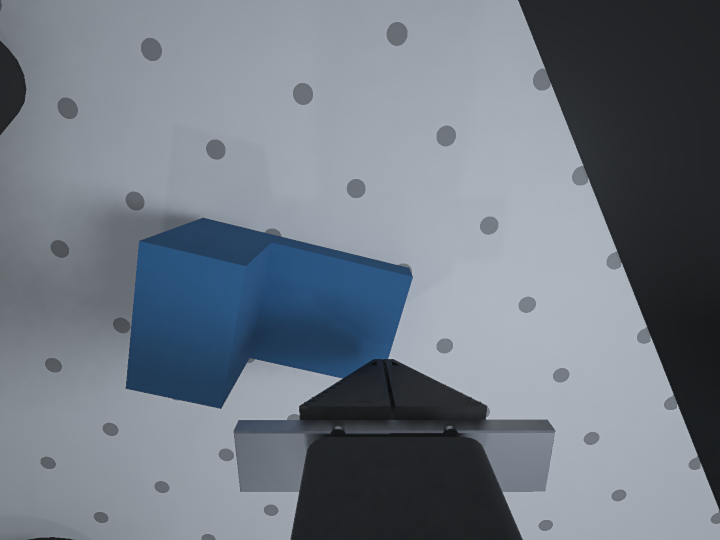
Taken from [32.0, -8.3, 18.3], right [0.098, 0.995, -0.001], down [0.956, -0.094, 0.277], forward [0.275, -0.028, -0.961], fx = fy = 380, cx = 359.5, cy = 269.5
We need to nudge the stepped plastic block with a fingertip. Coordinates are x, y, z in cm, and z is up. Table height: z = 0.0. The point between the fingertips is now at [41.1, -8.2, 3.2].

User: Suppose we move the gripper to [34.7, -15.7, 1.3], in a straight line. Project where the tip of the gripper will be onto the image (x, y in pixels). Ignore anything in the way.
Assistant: [205, 236]

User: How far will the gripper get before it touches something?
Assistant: About 4.3 cm
